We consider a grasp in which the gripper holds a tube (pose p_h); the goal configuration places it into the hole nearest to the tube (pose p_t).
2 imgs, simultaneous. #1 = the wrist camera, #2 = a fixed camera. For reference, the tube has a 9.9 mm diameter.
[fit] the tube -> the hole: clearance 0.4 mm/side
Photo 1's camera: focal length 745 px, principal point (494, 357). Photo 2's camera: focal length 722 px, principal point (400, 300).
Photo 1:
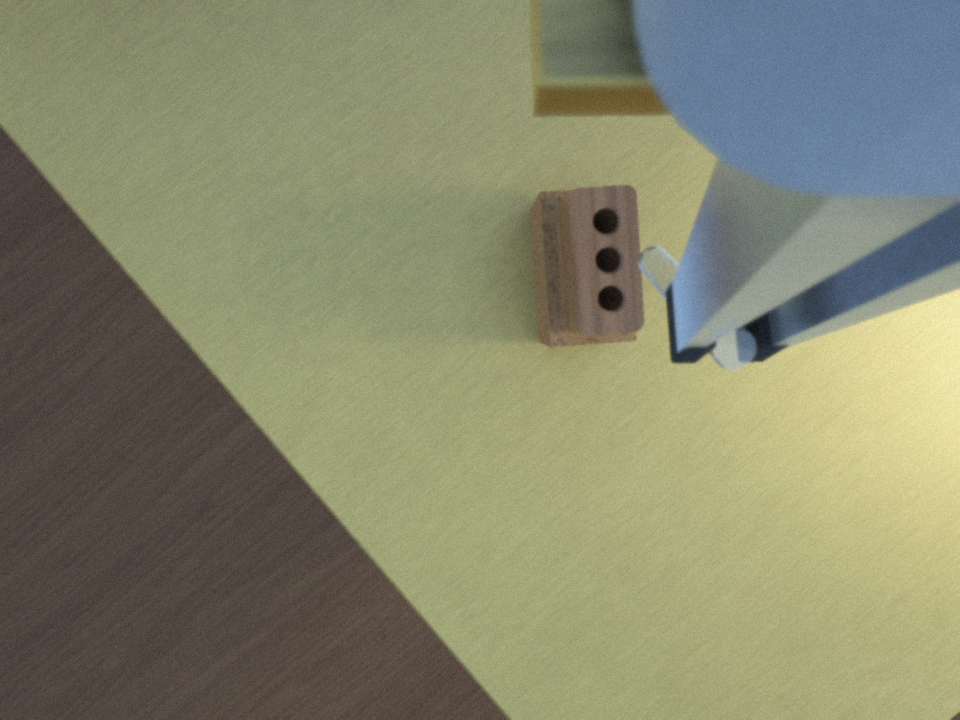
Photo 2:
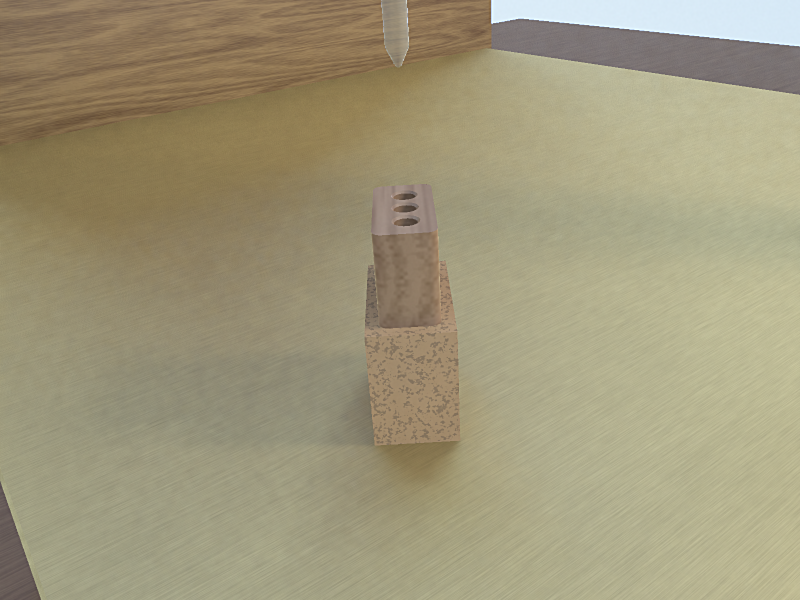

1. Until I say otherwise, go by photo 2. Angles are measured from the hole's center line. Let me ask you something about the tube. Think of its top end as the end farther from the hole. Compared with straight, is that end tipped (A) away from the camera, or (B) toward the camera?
B
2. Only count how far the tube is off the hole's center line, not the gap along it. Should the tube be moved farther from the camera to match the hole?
Yes
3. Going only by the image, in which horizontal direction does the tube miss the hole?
Rightward
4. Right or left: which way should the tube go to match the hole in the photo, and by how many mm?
Left, 0.8 mm
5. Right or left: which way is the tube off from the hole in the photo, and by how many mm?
Right, 0.8 mm
